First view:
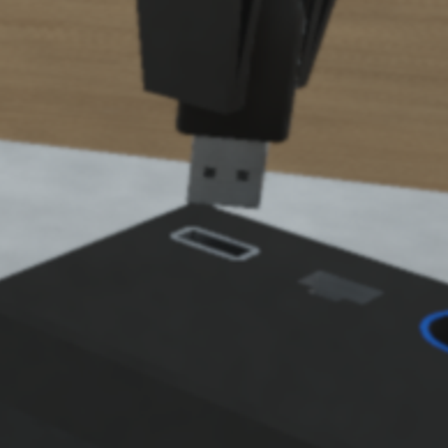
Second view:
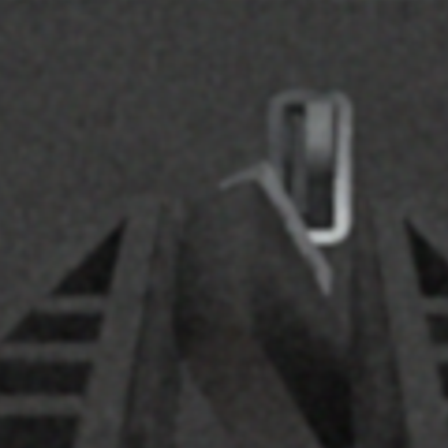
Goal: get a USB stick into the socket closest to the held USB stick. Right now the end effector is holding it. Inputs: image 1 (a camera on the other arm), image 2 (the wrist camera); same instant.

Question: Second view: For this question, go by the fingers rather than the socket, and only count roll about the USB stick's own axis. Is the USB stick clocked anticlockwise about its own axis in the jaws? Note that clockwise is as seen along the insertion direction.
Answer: yes
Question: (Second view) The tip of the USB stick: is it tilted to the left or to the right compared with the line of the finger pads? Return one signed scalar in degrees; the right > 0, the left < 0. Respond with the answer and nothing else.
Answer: 2
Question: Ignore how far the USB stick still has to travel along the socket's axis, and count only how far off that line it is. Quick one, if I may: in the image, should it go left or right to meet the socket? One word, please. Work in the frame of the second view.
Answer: right
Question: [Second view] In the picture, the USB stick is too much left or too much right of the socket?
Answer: Too much left
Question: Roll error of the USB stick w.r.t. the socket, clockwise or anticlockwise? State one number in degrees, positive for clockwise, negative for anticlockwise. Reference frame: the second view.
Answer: -29
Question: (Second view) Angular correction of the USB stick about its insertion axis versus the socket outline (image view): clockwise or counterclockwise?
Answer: clockwise
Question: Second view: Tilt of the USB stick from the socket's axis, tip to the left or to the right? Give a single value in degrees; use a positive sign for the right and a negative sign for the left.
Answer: 2
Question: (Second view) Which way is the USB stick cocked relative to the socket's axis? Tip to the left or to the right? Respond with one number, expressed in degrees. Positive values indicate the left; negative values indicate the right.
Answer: -2
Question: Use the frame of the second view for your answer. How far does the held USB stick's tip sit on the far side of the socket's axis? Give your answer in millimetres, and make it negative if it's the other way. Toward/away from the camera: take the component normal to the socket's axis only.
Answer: 2
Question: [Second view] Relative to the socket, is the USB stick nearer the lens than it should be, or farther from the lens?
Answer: Farther
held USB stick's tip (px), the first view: (223, 201)
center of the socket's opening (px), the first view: (214, 243)
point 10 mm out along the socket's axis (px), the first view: (222, 188)
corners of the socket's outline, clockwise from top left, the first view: (175, 236), (192, 229), (254, 250), (237, 258)
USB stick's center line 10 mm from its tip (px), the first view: (230, 144)
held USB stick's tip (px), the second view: (276, 226)
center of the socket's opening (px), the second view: (309, 167)
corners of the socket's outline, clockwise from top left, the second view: (282, 101), (338, 102), (335, 230), (281, 230)
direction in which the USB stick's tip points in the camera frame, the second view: [0.05, -0.33, 0.94]
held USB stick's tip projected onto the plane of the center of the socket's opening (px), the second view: (276, 191)
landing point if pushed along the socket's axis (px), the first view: (215, 252)
